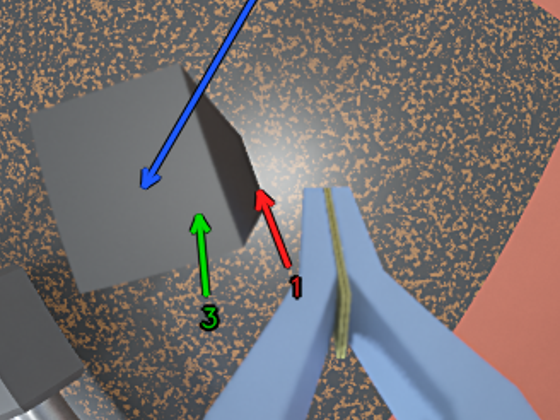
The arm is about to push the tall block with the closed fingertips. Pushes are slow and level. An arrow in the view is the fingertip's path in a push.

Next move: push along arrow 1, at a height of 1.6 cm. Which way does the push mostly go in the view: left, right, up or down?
up

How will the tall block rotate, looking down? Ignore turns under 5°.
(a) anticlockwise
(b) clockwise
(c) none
a
